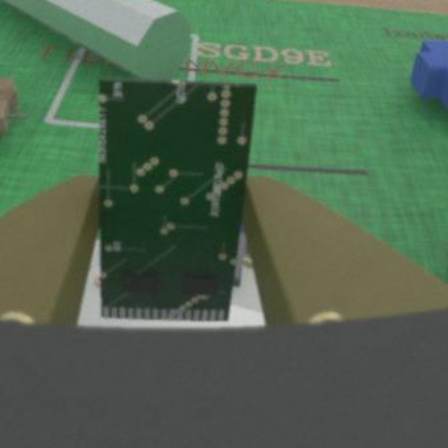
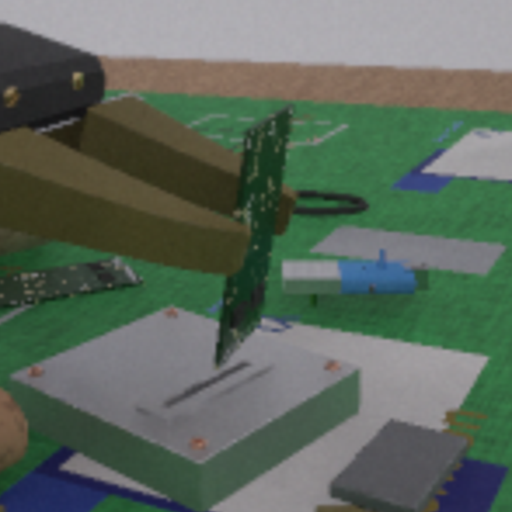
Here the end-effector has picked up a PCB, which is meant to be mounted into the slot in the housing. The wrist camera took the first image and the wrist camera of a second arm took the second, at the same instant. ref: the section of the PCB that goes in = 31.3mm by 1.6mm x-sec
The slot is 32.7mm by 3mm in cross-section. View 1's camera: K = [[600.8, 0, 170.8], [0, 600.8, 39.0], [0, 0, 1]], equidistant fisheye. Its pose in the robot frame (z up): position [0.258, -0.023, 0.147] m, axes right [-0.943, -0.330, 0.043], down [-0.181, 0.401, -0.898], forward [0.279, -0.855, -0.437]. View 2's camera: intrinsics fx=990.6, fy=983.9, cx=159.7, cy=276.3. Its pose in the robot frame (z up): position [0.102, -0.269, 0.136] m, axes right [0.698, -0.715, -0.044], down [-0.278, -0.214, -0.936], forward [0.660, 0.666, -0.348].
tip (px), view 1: (164, 318)
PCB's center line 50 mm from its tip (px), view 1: (174, 140)
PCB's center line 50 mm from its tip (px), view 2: (264, 167)
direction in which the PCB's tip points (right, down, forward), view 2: [-0.10, 0.91, 0.41]
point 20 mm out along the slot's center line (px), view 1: (193, 314)
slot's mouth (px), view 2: (206, 382)
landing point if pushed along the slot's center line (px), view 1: (163, 340)
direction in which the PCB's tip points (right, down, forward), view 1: [-0.05, 0.96, 0.29]
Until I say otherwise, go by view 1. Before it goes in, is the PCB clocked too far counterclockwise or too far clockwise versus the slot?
counterclockwise
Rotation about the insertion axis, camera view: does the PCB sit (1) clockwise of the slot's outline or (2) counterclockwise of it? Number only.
2
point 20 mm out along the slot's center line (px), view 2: (204, 314)
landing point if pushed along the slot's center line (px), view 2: (238, 376)
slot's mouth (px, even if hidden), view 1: (188, 361)
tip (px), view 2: (237, 345)
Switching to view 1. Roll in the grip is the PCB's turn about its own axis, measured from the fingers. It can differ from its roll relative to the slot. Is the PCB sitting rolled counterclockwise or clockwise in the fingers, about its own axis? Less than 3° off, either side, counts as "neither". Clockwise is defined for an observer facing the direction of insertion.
neither
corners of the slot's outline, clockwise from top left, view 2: (159, 403), (241, 360), (250, 363), (168, 406)
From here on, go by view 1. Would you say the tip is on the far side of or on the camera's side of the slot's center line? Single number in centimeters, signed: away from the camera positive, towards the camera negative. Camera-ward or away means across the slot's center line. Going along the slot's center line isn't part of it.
0.63
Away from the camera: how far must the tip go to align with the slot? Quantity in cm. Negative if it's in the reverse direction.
-0.63
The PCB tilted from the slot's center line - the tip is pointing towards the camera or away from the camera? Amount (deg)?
towards, 9.0°
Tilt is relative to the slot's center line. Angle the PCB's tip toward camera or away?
away
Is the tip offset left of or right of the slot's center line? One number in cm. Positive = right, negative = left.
-0.67
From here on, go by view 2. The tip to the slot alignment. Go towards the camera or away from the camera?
towards
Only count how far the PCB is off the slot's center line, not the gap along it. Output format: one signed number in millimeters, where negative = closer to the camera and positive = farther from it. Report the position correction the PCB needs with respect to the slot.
-3.2
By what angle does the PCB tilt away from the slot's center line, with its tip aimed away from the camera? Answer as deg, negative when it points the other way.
3.7
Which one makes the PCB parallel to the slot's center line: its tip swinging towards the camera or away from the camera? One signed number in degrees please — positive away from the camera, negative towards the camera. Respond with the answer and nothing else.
-3.7
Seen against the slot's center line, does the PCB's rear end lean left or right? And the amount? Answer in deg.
right, 8.2°
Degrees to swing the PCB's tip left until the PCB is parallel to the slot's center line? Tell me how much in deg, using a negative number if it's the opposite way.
-8.2
